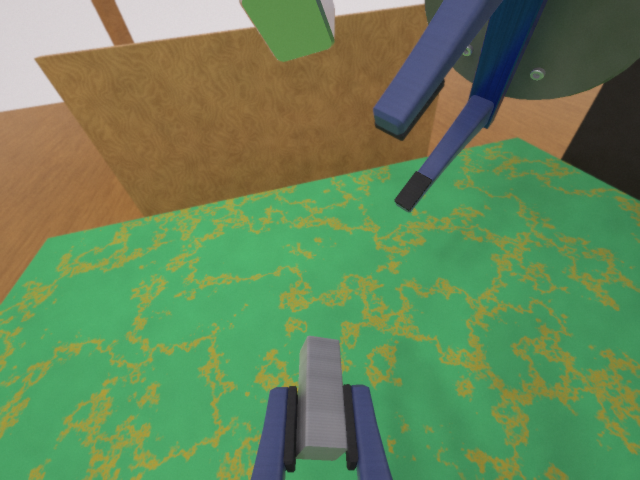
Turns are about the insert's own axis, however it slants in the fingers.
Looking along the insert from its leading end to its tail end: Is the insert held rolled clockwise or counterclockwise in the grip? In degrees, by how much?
counterclockwise, 17 deg
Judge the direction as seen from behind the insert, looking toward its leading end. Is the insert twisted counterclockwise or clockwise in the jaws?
clockwise
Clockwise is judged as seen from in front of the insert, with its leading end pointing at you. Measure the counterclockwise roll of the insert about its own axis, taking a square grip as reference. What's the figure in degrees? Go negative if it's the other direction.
17
